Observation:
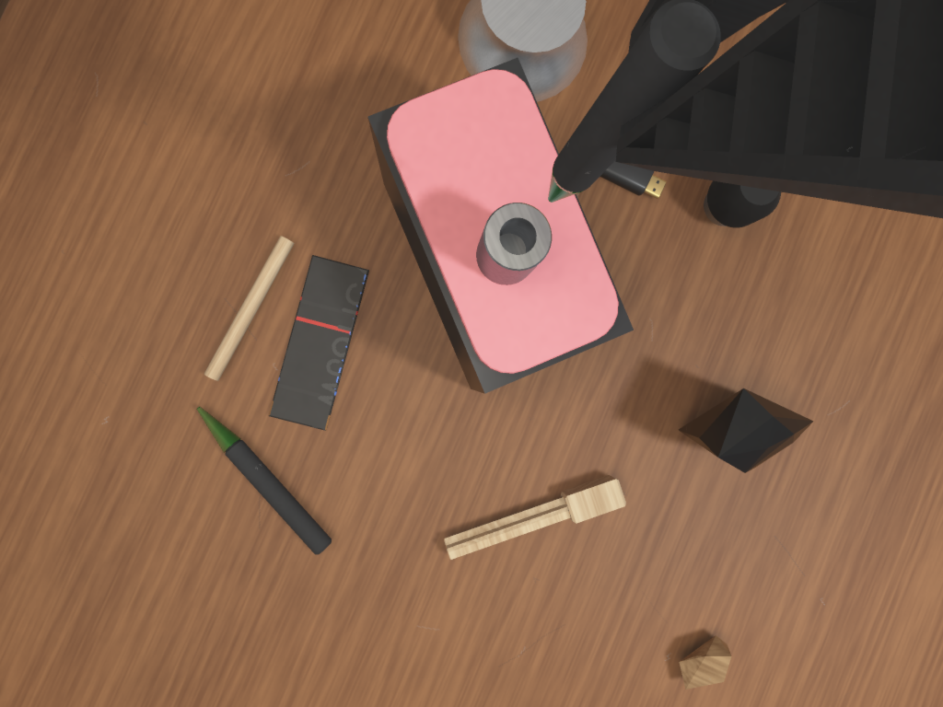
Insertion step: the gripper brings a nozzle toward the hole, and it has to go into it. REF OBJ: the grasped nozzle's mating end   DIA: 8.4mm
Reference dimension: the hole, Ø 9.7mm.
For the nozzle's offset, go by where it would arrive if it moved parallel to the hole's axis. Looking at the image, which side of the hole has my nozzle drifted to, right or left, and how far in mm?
Right, 4.3 mm
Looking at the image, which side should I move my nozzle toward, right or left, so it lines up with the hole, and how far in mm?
Left, 4.3 mm
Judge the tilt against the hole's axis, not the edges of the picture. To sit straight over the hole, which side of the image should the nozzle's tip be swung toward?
Right
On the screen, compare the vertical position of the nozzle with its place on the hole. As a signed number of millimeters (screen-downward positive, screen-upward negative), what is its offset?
-3.3 mm
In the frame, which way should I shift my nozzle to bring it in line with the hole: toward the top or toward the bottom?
bottom
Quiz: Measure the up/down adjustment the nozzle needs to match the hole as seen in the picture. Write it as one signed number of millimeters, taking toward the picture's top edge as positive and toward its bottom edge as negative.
-3.3 mm
